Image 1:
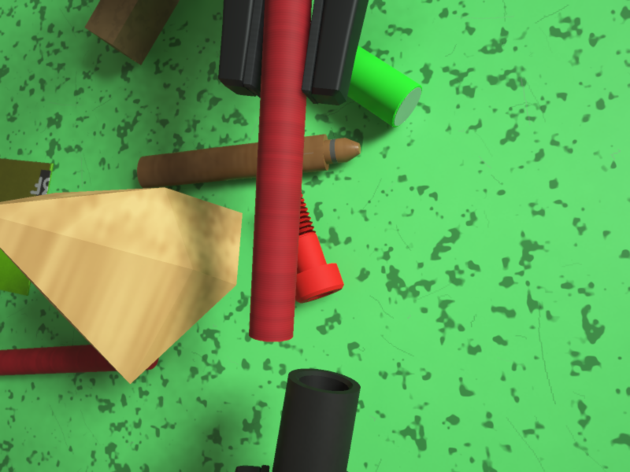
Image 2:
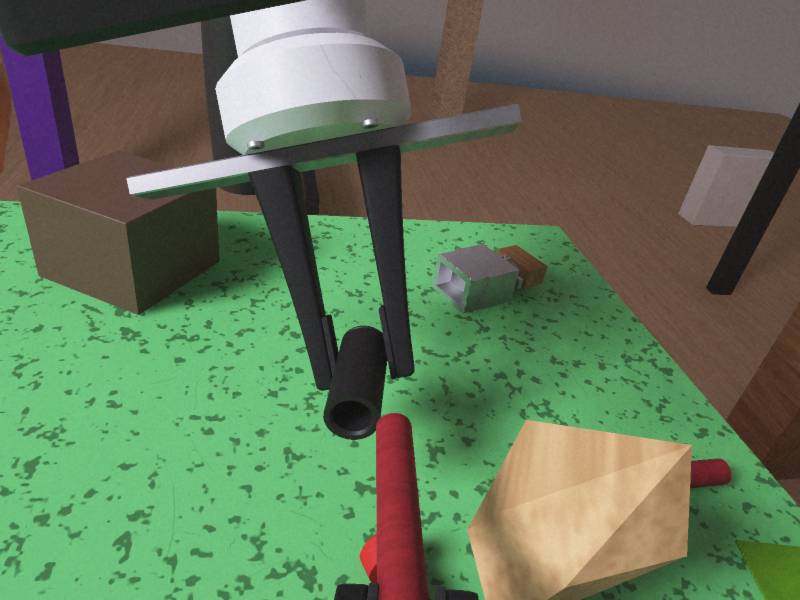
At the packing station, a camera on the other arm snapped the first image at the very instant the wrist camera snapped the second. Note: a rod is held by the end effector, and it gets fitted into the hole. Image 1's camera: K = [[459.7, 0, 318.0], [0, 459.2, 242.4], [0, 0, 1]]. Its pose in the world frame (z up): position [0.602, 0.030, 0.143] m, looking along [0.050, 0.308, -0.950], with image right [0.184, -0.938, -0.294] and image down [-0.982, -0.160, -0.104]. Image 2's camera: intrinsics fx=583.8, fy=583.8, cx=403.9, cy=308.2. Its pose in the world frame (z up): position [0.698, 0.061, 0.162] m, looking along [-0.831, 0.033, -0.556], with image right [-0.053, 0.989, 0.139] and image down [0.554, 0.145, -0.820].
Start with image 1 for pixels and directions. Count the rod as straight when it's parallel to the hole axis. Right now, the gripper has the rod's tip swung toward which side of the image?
Right
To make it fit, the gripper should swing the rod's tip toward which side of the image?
Left
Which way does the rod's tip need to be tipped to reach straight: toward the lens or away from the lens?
Toward the lens, by 4°.
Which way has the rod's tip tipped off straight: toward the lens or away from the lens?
Away from the lens, by 4°.
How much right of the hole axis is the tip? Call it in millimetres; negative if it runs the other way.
-13.3
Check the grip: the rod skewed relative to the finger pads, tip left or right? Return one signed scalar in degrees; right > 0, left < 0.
+5
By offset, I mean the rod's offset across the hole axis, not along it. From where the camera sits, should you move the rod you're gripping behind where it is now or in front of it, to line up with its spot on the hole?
Behind
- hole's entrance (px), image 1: [324, 380]
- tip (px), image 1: [271, 335]
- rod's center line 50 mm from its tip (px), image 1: [283, 103]
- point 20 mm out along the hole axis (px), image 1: [339, 292]
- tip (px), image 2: [393, 427]
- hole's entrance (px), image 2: [351, 418]
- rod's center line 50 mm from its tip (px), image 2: [402, 585]
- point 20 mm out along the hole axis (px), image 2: [342, 469]
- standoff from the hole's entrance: 8.6 mm
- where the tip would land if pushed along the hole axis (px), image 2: [395, 407]
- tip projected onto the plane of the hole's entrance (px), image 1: [264, 373]
